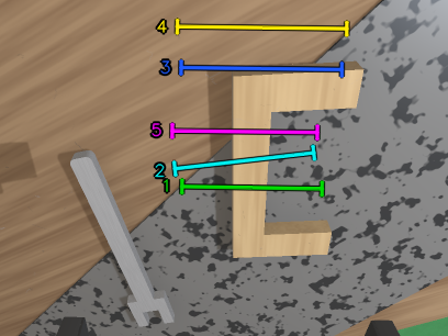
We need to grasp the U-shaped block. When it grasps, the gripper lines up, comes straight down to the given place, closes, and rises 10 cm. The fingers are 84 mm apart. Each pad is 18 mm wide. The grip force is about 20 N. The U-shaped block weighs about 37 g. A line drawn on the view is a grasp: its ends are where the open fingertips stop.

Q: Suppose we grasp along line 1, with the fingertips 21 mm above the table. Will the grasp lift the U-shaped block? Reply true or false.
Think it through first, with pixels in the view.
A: Open fingertips: [182, 186] and [322, 188]
Way in: clear.
Between the pads: nothing. They close 8 mm short of it.
Answer: false
